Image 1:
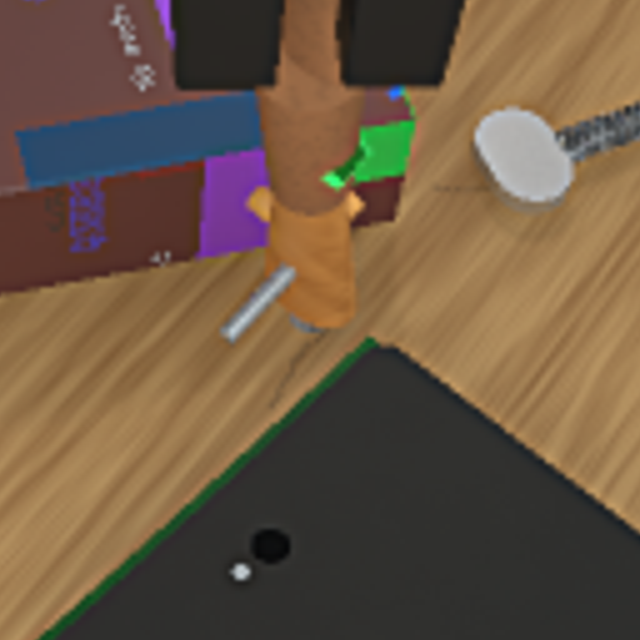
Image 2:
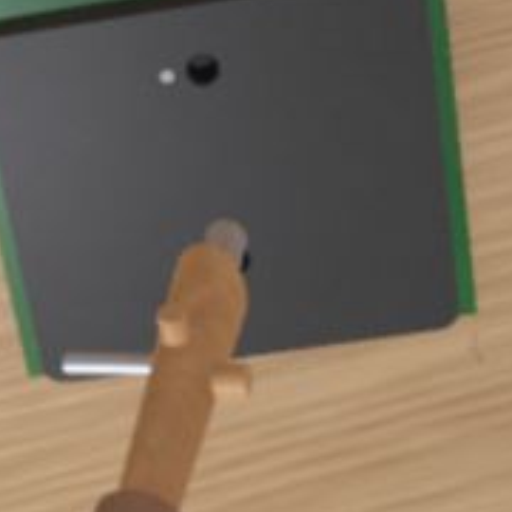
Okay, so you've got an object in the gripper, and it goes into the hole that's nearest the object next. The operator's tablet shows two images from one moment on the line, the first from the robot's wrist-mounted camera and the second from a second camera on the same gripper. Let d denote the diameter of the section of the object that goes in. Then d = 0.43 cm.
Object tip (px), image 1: (310, 314)
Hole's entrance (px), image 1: (270, 545)
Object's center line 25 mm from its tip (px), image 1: (310, 230)
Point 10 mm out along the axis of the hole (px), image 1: (276, 509)
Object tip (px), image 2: (226, 236)
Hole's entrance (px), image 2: (202, 70)
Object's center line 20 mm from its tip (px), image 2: (189, 363)
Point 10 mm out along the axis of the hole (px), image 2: (206, 92)
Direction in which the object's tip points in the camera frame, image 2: [0.26, -0.42, 0.87]
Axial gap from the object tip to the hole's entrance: 54.4 mm
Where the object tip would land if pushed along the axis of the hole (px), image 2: (202, 71)
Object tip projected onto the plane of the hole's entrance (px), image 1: (270, 546)

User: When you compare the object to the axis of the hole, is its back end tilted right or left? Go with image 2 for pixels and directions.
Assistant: Left

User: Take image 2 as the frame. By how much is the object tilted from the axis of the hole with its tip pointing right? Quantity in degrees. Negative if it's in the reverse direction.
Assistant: 15

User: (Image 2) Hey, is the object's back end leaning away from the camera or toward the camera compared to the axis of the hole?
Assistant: Away

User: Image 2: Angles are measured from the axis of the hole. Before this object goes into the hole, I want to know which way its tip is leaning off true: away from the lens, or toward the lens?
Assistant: Toward the lens
